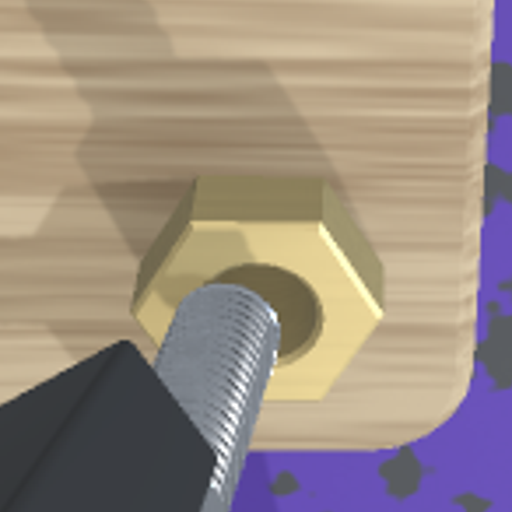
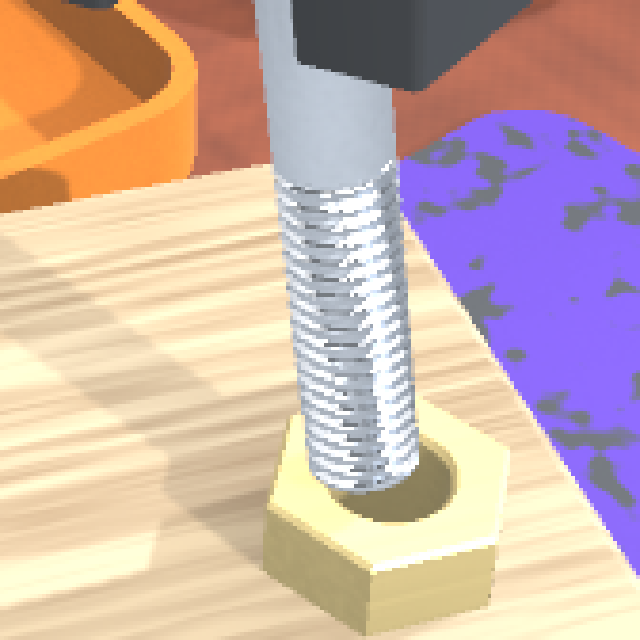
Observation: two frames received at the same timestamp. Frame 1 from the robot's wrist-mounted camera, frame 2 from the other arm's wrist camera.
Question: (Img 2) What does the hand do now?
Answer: Tilt the held bolt's tail end 8.6° right and 5.3° towards the camera, pivoting on its tip. Move the held bolt 1.9 mm right and 0.8 mm away from the camera. Then guide it straight in.
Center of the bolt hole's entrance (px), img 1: (257, 317)
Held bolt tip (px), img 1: (227, 330)
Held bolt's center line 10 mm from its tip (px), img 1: (202, 397)
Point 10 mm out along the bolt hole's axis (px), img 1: (249, 401)
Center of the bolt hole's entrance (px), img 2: (390, 474)
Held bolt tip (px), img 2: (363, 459)
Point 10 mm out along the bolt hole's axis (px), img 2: (401, 366)
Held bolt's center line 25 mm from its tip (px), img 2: (333, 143)
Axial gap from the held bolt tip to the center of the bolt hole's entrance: 1.9 mm
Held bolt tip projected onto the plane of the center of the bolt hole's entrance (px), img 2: (361, 478)
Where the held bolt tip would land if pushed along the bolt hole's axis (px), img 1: (229, 315)
